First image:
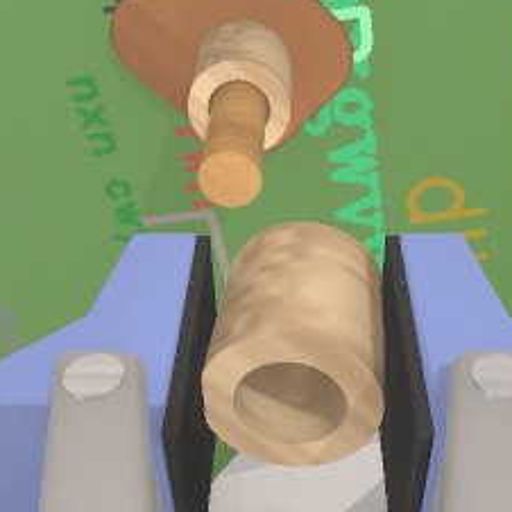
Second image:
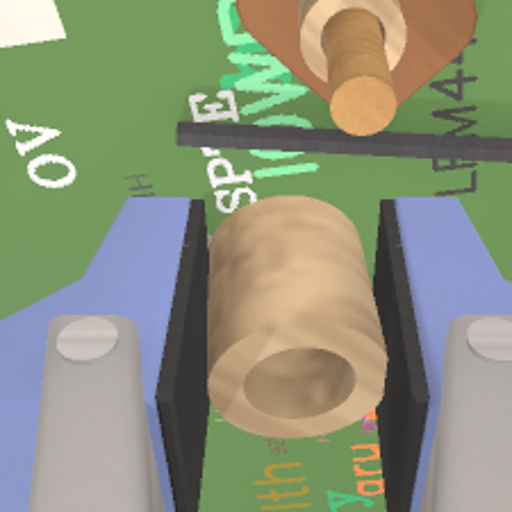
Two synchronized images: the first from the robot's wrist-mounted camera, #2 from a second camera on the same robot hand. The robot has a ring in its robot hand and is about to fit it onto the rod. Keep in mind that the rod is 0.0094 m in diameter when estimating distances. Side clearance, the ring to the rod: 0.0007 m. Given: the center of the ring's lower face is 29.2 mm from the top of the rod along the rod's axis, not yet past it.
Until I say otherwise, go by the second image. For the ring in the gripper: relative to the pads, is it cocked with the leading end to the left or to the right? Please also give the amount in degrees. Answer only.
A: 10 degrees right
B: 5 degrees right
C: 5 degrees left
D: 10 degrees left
C
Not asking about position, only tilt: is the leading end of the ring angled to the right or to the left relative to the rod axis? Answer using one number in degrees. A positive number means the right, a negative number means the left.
-5
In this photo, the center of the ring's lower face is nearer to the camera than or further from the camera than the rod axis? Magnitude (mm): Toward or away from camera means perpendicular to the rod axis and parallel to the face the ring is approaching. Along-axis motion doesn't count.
Further, 2.5 mm
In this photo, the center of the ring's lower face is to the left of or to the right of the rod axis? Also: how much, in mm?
Left, 11.2 mm
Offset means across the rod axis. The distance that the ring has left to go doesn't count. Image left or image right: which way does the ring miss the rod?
Image left
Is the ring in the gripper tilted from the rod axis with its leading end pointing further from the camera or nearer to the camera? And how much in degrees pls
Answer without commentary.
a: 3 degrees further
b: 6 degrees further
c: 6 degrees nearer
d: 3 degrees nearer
d
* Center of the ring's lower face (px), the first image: (305, 286)
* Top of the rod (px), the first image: (229, 180)
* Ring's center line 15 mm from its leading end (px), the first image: (293, 376)
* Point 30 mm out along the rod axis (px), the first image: (211, 313)
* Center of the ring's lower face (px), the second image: (284, 255)
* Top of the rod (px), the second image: (363, 106)
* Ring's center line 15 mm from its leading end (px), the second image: (296, 354)
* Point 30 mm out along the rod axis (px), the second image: (383, 235)
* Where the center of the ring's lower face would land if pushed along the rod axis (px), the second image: (286, 127)
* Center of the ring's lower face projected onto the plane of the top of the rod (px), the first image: (304, 159)
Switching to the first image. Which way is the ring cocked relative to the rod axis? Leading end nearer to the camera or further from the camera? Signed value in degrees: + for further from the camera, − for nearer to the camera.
2
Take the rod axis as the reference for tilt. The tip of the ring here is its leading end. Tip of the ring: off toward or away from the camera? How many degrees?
Away, 2°
